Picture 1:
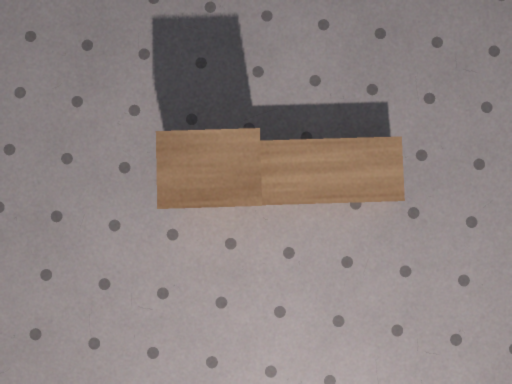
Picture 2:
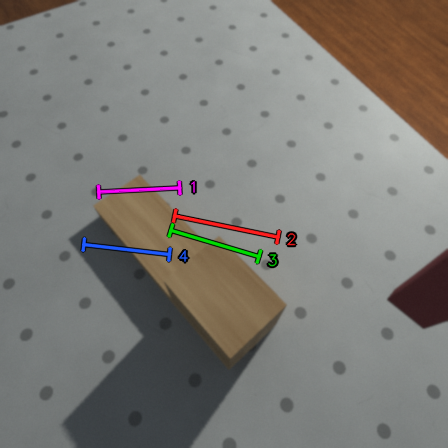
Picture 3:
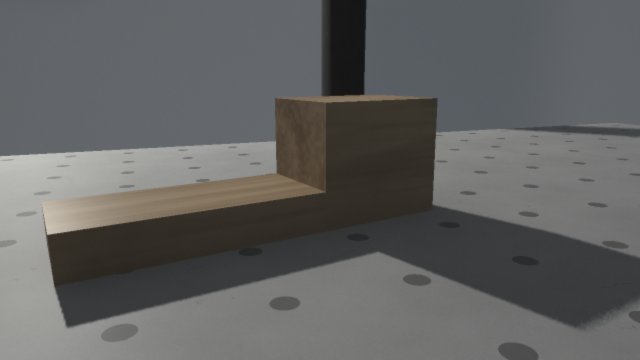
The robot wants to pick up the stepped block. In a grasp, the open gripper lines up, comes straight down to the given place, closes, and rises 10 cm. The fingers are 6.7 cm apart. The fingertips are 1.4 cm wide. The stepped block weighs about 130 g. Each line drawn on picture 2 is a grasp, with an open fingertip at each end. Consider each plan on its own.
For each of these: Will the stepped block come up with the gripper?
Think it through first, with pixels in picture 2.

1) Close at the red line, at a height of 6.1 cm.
Open fingertips: (174, 215) and (278, 237)
Way in: clear.
Between the pads: nothing. They close 0.8 cm short of it.
Answer: No

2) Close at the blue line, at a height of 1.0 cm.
Open fingertips: (83, 244) and (169, 254)
Way in: a finger hits the stepped block at (166, 259).
Answer: No
